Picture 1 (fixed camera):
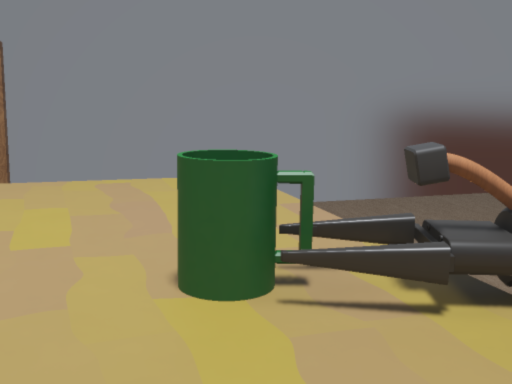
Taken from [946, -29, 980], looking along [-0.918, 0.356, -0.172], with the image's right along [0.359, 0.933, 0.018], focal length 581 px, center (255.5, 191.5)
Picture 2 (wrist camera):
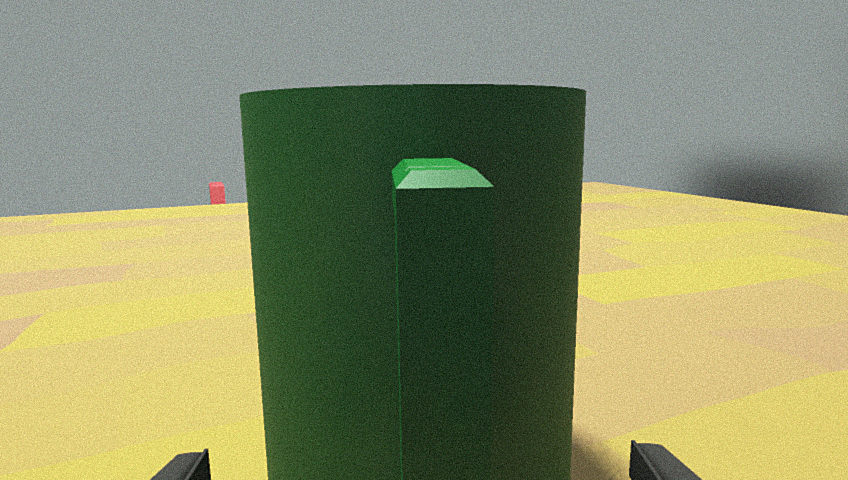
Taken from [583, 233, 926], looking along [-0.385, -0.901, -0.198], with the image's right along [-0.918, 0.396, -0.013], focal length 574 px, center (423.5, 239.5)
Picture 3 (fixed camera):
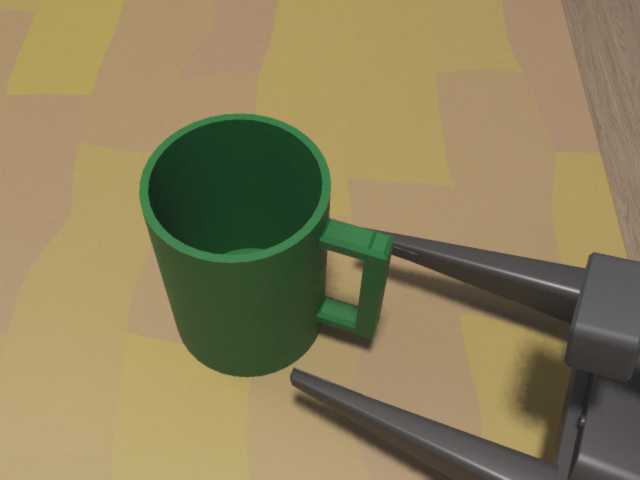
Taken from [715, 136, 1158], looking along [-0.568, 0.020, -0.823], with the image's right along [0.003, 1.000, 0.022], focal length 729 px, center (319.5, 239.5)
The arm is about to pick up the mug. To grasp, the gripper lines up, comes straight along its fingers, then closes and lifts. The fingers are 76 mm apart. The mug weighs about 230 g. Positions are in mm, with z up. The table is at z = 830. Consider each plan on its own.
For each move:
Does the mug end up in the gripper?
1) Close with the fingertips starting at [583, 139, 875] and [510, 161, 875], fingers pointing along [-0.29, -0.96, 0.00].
Yes
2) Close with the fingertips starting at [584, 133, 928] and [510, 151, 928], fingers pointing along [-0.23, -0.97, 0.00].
No
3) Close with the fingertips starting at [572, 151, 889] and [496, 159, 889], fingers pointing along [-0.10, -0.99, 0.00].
Yes
